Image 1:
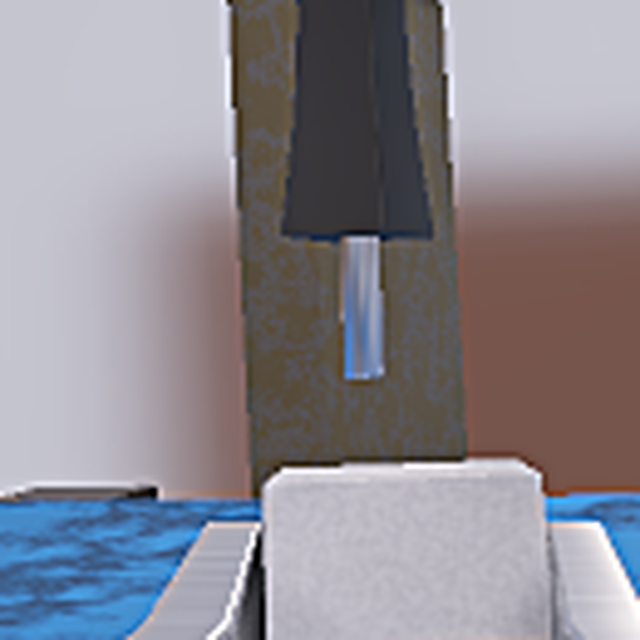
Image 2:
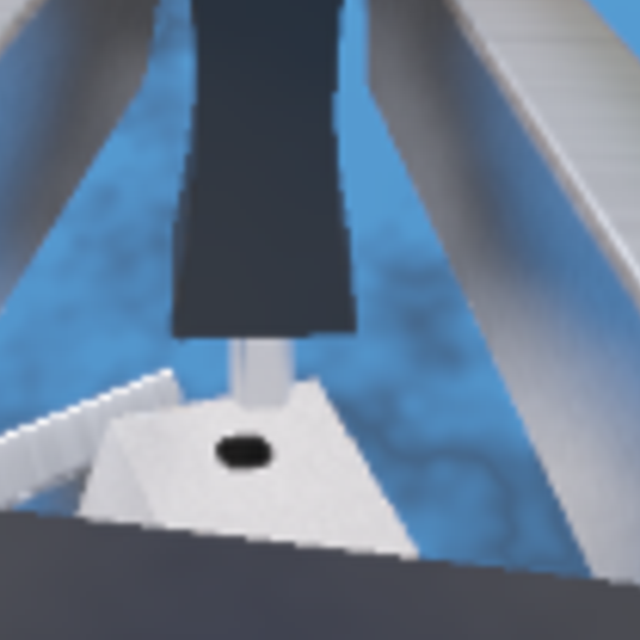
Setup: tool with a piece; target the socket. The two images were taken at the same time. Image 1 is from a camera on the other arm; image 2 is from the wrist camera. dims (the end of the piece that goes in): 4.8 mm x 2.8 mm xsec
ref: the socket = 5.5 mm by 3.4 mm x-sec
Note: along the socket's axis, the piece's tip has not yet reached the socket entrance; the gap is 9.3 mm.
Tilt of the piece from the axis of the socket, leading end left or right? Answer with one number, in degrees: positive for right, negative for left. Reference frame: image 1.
-1
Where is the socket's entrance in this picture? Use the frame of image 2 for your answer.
(244, 452)
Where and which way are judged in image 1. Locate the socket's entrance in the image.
(339, 485)
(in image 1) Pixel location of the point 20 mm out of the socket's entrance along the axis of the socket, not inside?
(330, 280)
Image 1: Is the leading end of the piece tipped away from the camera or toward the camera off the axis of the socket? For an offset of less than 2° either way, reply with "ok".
Away
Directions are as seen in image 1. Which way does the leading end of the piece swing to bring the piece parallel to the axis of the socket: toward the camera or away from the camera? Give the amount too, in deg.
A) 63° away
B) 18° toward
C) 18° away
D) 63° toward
B
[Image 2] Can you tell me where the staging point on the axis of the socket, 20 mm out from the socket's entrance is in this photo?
(315, 260)
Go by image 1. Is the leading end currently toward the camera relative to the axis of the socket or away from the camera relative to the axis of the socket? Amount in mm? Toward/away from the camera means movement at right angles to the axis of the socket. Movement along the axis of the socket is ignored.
2.7 mm toward
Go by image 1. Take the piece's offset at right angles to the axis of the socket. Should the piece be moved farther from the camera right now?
Yes
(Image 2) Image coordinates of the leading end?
(261, 395)
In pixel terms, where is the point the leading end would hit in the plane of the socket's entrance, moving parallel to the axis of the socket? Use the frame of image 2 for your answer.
(228, 484)
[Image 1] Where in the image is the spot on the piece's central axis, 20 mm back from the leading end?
(357, 161)
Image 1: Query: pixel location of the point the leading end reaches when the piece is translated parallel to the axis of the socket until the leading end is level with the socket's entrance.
(369, 477)
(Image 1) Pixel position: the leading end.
(364, 377)
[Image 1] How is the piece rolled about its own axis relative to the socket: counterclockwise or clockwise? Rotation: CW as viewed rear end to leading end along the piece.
Clockwise
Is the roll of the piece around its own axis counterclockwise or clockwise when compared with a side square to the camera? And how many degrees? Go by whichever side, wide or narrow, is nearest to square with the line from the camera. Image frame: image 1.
Unclear from this view: somewhere between 32° clockwise and 13° counterclockwise. A closer look or another angle would help.
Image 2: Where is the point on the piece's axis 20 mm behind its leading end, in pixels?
(263, 213)
